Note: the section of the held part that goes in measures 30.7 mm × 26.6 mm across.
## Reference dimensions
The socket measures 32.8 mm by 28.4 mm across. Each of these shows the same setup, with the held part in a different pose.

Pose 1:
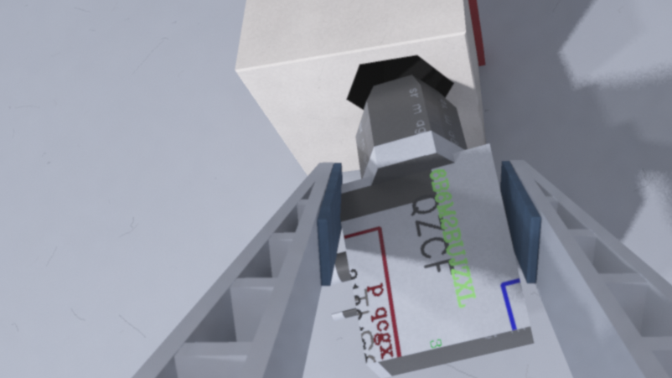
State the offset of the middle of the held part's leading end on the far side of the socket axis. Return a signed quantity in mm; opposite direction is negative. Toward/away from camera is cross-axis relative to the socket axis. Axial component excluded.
2.9
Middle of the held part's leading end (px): (401,102)

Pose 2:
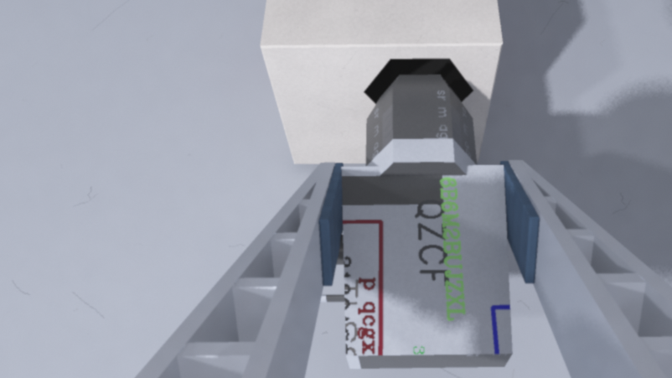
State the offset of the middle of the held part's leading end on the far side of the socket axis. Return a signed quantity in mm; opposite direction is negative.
0.0
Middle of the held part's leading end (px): (418,97)

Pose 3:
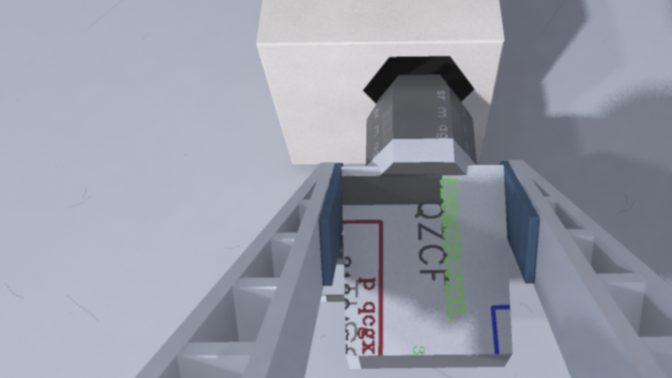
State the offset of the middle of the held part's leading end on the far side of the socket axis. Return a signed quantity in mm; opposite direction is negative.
3.2
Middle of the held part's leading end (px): (418,97)
